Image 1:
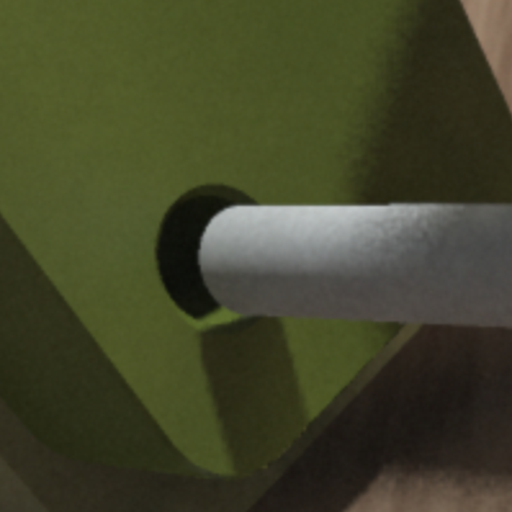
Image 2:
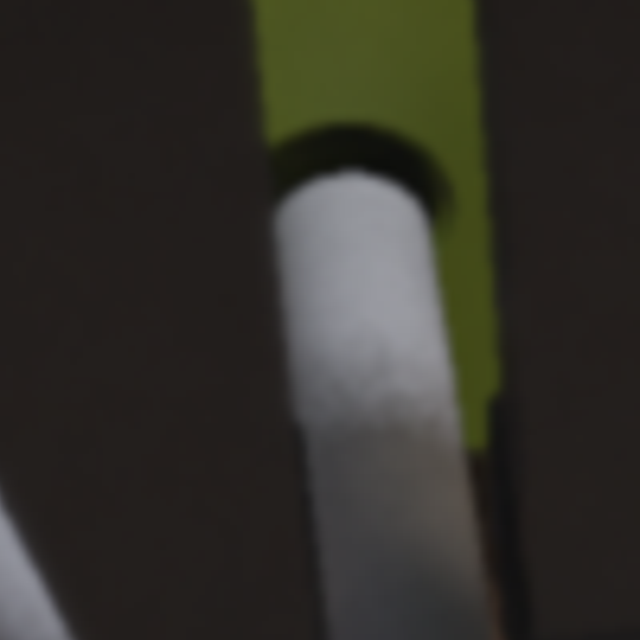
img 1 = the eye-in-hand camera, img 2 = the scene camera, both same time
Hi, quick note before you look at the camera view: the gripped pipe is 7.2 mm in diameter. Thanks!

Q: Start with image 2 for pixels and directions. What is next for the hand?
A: It's lined up and straight, so slide it straight in.
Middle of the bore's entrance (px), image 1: (221, 260)
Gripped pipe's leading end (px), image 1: (245, 260)
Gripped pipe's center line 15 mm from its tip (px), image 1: (412, 264)
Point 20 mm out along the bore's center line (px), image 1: (443, 264)
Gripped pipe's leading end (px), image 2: (347, 243)
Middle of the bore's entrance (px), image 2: (343, 214)
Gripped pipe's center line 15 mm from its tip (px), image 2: (375, 427)
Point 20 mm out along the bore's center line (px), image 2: (380, 459)
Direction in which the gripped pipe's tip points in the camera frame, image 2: [-0.27, -0.55, 0.79]
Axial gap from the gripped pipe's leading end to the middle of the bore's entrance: 2.4 mm
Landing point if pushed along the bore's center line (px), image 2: (343, 214)
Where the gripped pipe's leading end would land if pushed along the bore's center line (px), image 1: (221, 260)
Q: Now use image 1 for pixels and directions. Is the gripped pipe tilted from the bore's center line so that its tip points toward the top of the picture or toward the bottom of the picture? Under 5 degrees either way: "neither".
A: neither
